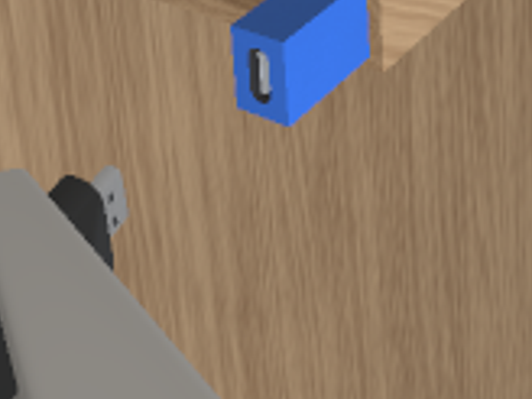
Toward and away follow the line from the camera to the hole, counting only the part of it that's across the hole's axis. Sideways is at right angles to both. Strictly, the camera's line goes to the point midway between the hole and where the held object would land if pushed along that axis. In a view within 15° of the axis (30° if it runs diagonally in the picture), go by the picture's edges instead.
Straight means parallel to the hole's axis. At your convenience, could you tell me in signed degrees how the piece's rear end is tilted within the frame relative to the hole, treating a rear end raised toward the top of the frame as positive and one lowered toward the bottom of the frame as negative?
-7.3°

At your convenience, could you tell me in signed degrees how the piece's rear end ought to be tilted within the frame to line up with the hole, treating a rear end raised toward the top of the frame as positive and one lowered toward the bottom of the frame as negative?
+7.3°

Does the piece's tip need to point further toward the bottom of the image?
Yes
